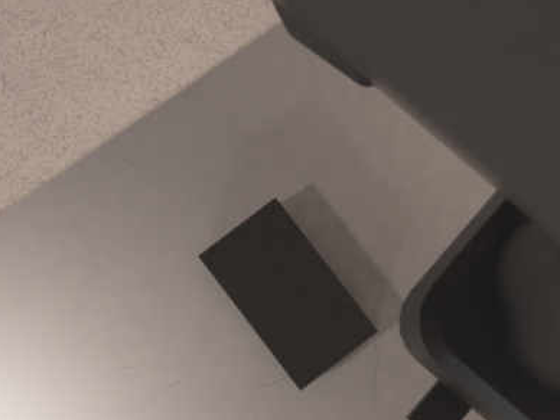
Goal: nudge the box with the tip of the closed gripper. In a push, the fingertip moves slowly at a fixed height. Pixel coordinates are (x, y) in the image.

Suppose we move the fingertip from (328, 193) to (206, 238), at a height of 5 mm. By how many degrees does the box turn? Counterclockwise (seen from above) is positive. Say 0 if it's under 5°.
43
